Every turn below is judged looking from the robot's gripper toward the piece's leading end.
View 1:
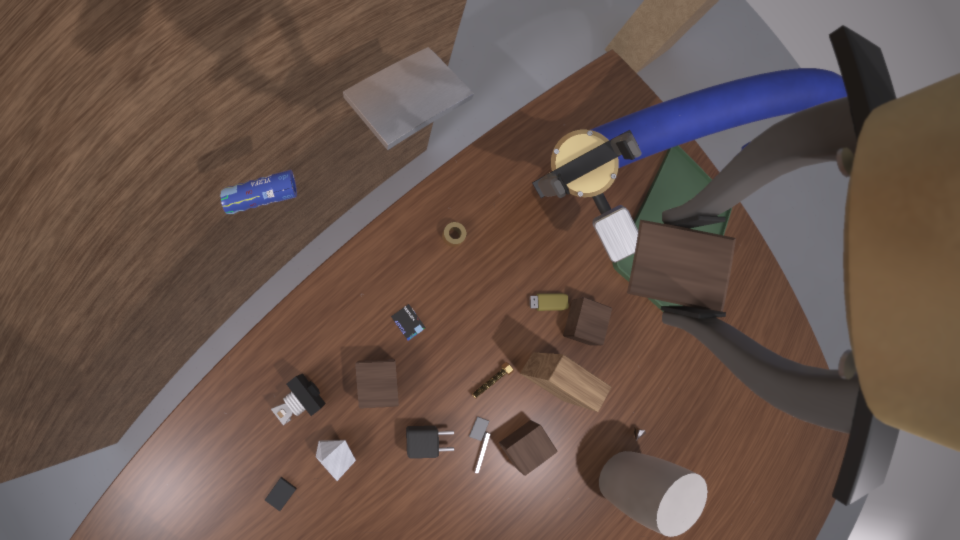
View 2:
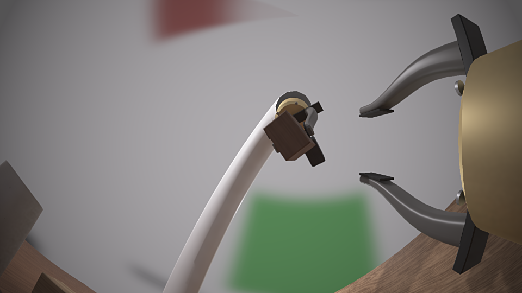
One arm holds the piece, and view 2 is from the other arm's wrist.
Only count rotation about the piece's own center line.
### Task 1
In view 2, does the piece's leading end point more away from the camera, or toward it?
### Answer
toward
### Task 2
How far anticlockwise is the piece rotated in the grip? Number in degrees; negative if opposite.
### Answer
-11
